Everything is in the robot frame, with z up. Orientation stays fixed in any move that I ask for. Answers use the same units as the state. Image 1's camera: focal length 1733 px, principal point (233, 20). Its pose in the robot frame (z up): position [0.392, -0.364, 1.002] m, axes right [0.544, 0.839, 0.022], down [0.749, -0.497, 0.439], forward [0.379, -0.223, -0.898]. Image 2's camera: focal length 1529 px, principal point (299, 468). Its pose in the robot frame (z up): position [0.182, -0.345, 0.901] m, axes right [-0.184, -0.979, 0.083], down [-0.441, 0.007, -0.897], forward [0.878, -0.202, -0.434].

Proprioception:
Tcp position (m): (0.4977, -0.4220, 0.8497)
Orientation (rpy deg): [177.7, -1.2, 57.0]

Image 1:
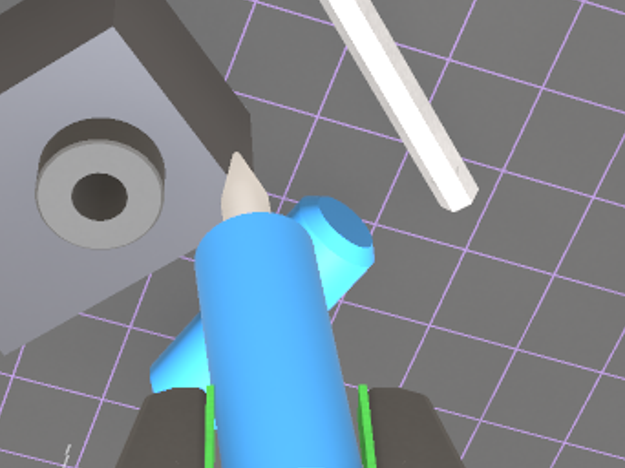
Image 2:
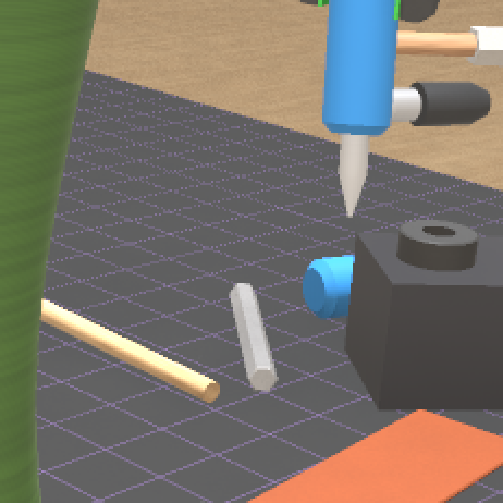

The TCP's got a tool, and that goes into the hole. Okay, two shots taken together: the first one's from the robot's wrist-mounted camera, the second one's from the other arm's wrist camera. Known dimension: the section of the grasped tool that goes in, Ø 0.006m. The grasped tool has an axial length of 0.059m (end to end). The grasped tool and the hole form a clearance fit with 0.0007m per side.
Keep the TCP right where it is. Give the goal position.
(0.4977, -0.4220, 0.8497)
